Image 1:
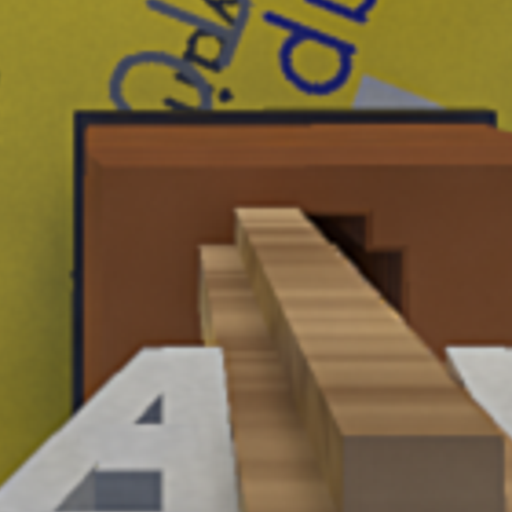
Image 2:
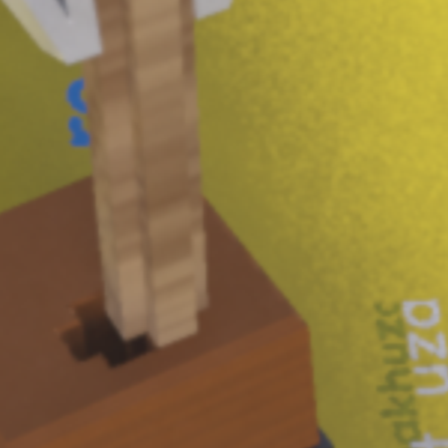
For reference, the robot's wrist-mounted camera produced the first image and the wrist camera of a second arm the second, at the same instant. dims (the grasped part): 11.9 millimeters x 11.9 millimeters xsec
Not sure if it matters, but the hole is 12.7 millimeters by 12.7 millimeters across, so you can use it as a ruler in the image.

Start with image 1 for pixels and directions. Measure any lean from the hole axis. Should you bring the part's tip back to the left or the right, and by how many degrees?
The left, 3°
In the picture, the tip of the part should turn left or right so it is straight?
left
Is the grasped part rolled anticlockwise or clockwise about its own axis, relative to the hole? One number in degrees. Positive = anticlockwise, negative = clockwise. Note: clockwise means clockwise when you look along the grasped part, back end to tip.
0
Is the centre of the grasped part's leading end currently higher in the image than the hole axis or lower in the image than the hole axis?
Higher
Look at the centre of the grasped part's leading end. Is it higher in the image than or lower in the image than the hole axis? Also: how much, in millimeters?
1.1 mm higher
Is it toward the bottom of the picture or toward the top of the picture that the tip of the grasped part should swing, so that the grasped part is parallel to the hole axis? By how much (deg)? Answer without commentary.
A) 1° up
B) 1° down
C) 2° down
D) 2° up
D
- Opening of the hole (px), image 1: [333, 287]
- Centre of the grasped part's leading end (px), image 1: [266, 277]
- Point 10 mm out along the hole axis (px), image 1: [354, 312]
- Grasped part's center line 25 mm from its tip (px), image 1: [293, 334]
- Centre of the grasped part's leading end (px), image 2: [157, 310]
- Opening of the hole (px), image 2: [113, 326]
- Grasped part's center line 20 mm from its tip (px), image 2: [148, 198]
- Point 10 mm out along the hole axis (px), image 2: [102, 272]
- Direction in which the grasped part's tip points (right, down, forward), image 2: [0.07, 0.73, 0.68]
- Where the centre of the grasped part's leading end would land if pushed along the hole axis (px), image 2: [157, 312]
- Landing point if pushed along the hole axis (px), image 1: [265, 276]
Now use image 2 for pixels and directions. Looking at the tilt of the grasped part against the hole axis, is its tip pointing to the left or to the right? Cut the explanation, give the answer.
Left
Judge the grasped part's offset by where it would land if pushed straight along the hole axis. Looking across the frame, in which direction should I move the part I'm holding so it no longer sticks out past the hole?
To the left.
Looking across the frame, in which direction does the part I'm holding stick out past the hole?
To the right.
